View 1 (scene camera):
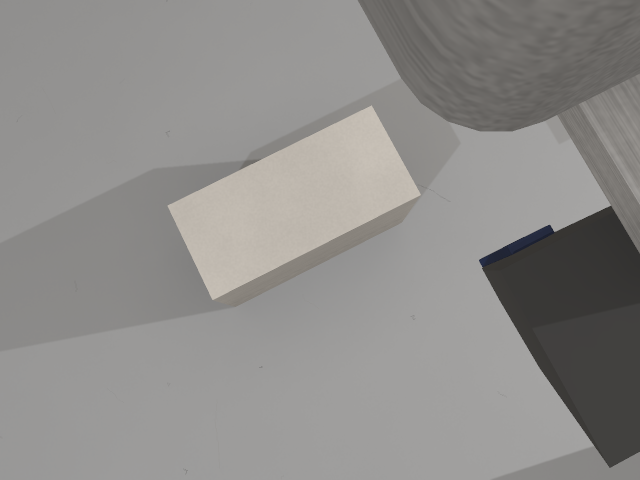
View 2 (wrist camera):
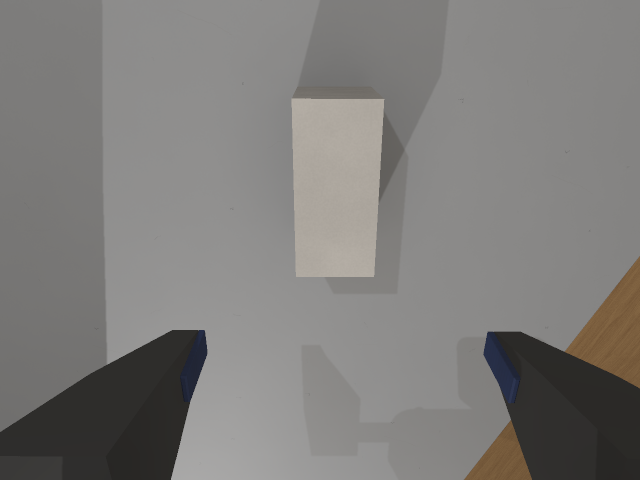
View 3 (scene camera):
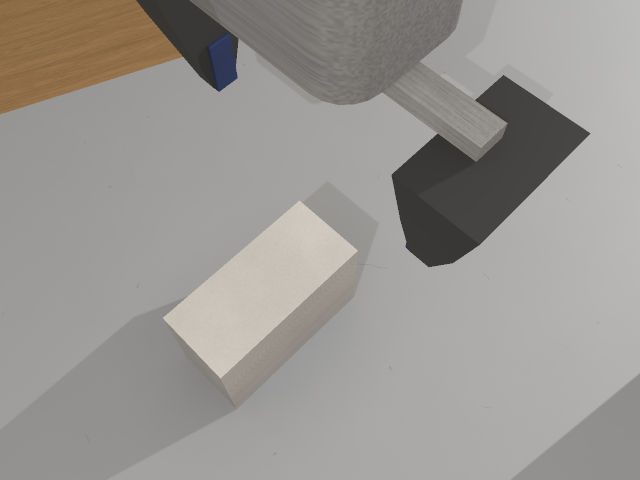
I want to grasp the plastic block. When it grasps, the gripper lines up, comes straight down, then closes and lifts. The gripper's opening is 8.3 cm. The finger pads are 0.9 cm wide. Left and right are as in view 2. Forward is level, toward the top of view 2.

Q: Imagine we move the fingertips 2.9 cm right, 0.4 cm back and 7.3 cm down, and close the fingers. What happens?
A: A finger hits the plastic block on the way in.

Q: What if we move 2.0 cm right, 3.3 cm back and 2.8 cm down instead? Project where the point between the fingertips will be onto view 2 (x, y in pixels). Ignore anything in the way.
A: (391, 366)

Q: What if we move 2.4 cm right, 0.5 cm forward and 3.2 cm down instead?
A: (408, 275)

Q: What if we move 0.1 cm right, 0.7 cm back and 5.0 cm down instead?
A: (342, 280)

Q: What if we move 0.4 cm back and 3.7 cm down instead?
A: (340, 288)

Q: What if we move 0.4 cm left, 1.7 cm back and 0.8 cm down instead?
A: (332, 370)

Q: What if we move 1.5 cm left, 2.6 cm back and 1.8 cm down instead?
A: (299, 370)
